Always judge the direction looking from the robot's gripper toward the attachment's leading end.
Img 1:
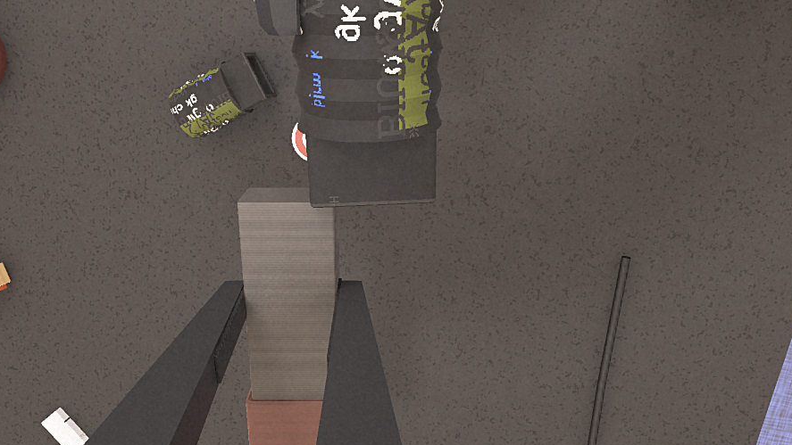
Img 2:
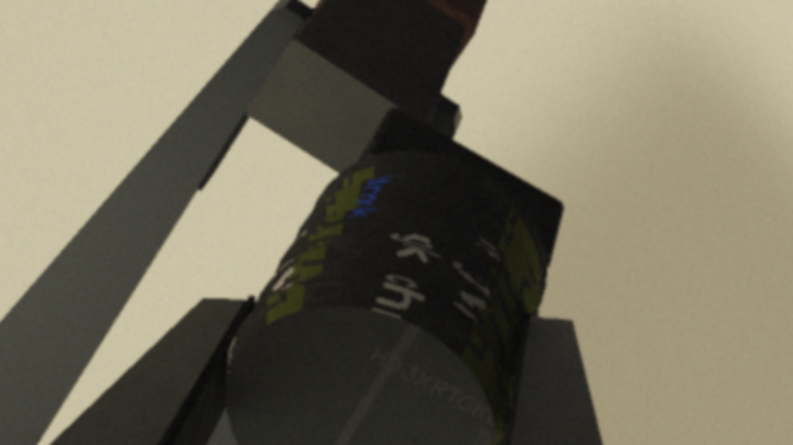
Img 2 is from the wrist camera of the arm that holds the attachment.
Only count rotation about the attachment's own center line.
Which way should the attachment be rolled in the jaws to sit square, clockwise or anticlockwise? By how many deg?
Anticlockwise, 28°
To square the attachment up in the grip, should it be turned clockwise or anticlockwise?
Anticlockwise
